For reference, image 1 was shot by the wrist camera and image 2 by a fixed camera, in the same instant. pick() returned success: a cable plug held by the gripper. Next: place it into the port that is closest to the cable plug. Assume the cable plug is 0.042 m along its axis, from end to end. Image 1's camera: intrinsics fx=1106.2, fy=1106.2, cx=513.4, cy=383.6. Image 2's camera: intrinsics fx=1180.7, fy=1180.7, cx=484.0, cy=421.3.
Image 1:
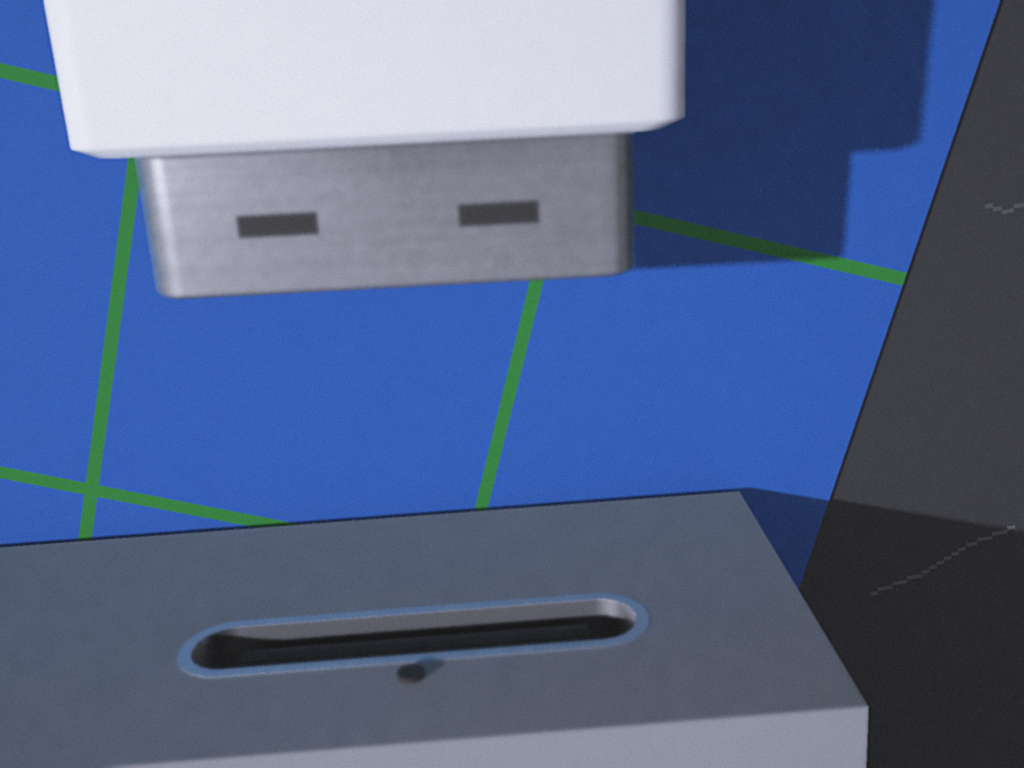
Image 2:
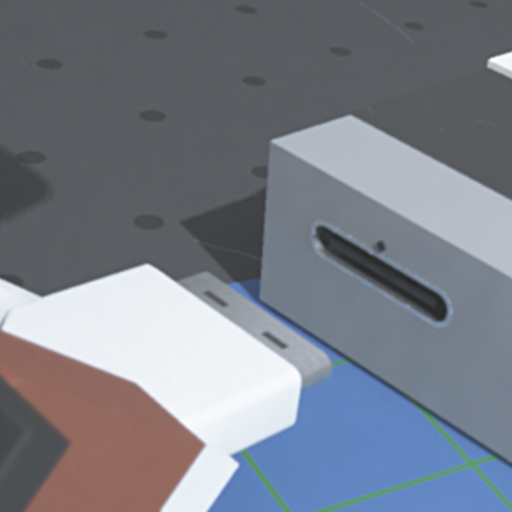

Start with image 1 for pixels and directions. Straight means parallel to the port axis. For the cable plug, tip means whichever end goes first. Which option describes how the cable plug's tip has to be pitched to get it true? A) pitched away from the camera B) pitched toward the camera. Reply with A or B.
B
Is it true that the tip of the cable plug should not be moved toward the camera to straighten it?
No
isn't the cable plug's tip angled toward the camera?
no
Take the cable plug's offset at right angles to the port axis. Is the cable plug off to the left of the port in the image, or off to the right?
It's off to the right.
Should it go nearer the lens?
Yes
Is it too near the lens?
No
